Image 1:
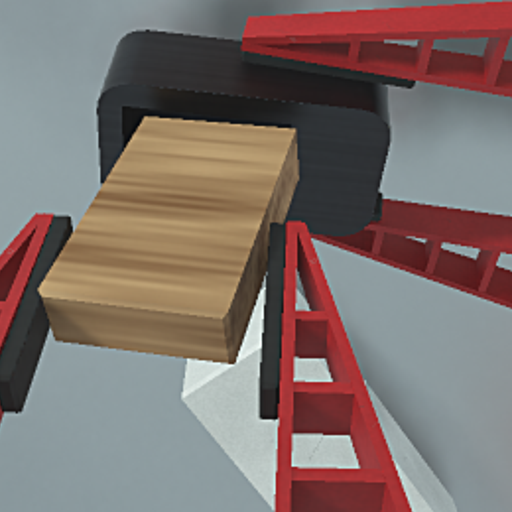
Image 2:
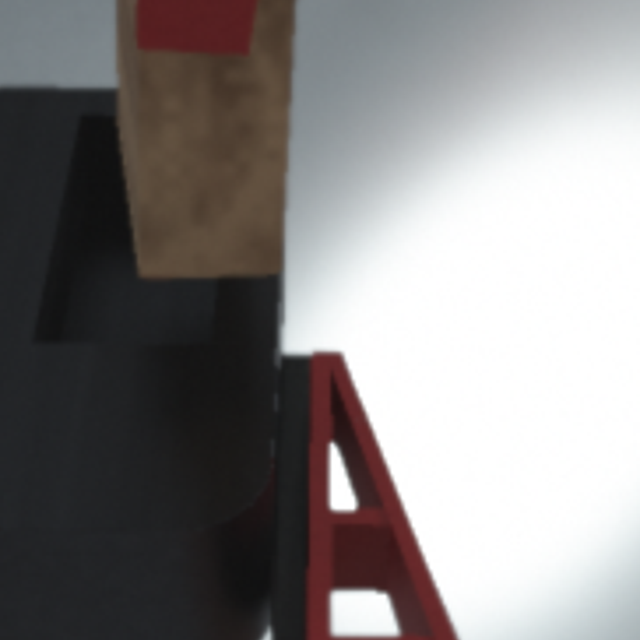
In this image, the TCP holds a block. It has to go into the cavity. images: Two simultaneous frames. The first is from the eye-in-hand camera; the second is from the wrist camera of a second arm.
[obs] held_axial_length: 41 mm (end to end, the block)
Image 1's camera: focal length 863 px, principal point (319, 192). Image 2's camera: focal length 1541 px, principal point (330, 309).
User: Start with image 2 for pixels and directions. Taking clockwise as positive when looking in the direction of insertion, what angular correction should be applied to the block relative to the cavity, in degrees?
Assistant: 10°
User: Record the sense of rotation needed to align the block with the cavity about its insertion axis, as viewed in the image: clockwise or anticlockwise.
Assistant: clockwise
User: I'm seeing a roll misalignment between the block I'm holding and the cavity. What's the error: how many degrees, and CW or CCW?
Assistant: 10° CCW
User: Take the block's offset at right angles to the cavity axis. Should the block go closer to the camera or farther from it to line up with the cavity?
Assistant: Farther
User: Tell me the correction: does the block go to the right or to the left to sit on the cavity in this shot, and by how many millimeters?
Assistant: To the left, 4.1 millimeters
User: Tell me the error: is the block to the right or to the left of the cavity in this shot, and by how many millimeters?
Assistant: To the right, 4.1 millimeters
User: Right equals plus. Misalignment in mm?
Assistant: 4.1 mm
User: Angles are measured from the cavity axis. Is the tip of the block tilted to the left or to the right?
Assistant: The tip is tilted to the left.
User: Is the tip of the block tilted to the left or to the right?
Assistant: The tip is tilted to the left.
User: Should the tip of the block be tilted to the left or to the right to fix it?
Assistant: The tip should be tilted to the right.
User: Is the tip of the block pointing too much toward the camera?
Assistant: Yes
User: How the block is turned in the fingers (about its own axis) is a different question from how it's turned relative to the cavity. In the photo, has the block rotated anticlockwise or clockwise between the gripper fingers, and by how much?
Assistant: It has rotated 5° anticlockwise between the fingers.
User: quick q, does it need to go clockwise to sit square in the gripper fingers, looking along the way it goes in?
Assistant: yes
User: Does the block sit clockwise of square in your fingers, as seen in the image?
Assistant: No
